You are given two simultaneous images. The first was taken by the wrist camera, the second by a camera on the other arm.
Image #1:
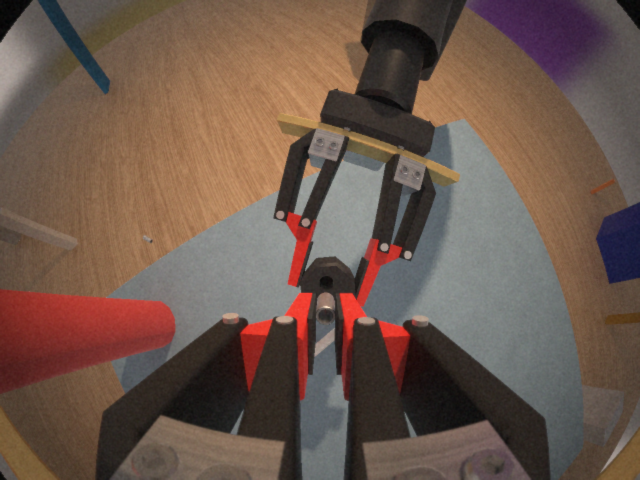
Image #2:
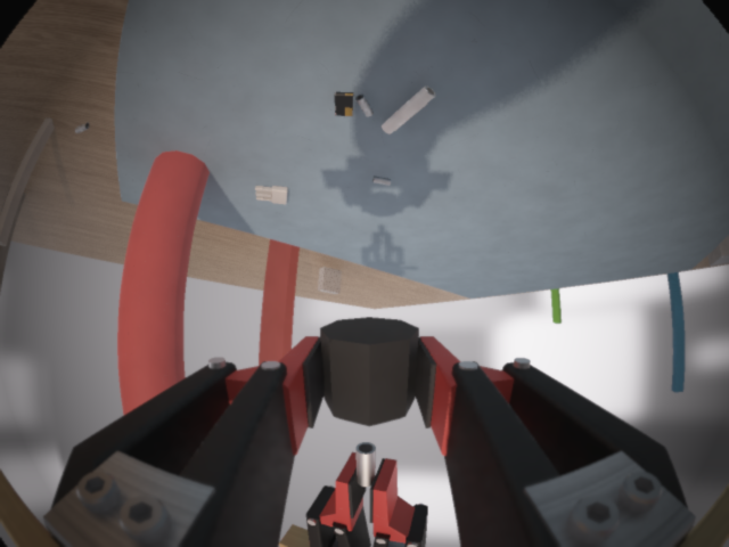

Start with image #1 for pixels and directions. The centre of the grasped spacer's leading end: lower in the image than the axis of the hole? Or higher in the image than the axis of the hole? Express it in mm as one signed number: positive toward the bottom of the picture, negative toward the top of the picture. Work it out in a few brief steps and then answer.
Tip at (325, 300), hole at (326, 283)
Gap along the axis ≈ 21.8 mm
Pushed straight in, it lands at (325, 288)
Its miss has a component of 5.7 px toward the bottom of the picture
Scale that way ≈ 1.71 px/mm
Offset = 5.7 / 1.71 = 3.3 mm
Answer: 3.3
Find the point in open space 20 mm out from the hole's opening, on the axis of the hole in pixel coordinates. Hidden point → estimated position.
(326, 292)
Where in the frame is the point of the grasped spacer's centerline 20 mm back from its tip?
(325, 315)
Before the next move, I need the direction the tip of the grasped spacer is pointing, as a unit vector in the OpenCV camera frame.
[0.01, -0.13, 0.99]
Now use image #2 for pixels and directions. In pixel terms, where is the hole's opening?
(363, 408)
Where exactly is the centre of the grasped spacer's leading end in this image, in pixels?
(365, 448)
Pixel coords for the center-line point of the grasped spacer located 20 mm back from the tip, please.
(366, 480)
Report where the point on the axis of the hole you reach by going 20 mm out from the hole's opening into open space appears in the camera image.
(363, 450)
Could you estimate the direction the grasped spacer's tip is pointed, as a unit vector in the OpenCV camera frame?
[0.00, -0.99, -0.14]
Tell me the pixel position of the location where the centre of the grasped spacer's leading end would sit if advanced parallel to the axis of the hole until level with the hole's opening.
(365, 404)
